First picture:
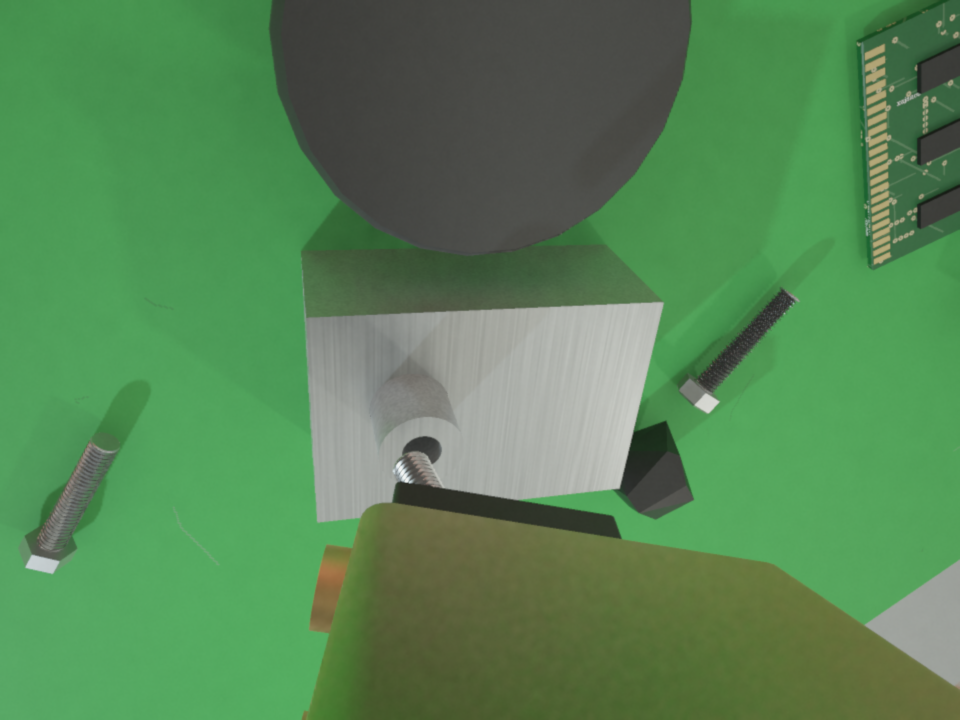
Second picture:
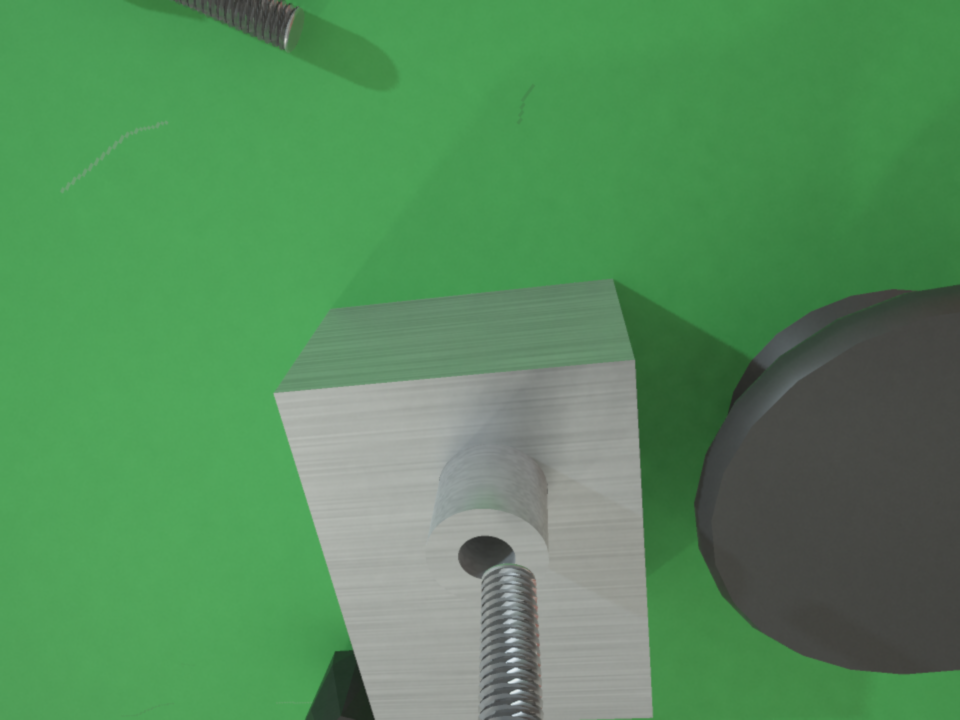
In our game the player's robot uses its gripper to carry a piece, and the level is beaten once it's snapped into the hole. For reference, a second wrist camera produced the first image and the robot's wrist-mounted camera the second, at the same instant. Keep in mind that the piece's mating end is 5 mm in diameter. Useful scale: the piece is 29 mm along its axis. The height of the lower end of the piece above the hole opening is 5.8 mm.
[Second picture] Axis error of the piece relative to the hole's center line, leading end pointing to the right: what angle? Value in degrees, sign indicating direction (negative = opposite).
-3
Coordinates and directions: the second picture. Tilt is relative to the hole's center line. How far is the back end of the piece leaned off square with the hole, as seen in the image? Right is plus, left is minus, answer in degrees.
3°
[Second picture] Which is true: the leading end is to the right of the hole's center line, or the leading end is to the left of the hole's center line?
right
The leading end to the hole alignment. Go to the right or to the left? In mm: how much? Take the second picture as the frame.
left, 2.2 mm
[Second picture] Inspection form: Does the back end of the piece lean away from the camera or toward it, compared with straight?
The back end leans 8° away from the camera.
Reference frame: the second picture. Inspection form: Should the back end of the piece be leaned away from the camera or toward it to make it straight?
The back end should be leaned 8° toward the camera.
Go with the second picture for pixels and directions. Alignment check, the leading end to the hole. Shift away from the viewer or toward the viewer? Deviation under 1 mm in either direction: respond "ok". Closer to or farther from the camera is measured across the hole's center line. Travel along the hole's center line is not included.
away
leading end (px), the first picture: (410,465)
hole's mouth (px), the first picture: (422,452)
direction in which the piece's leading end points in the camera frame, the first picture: [-0.38, -0.48, 0.79]
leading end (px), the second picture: (508,579)
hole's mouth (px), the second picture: (486,558)
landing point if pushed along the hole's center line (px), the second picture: (510,535)
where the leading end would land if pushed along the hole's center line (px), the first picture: (403,438)
